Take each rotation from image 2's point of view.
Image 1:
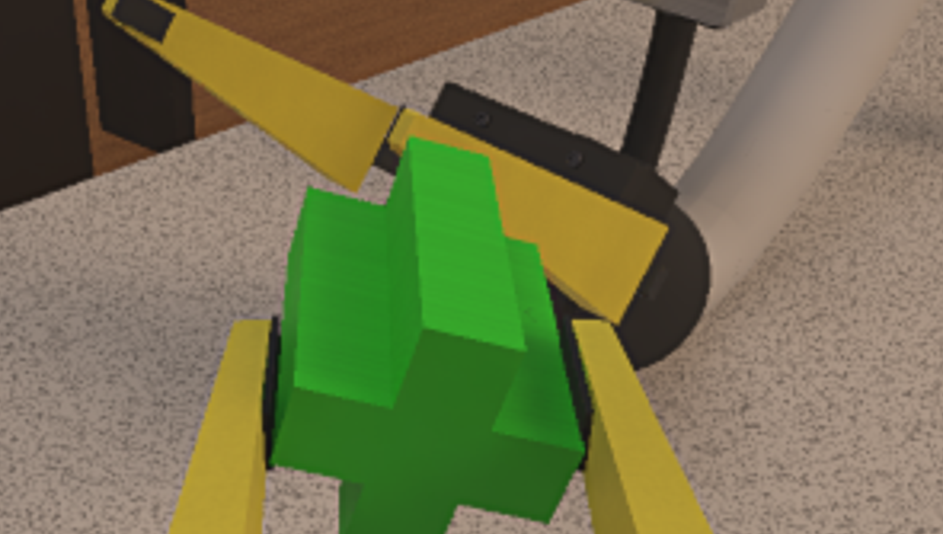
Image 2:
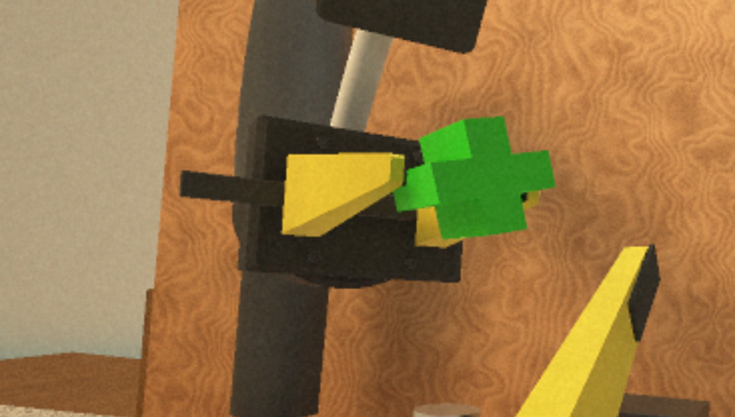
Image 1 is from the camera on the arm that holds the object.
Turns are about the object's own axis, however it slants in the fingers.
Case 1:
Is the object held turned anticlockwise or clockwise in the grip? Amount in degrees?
Anticlockwise, 16°
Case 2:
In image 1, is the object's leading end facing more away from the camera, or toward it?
Away
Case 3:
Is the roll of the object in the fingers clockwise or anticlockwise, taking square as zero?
Anticlockwise
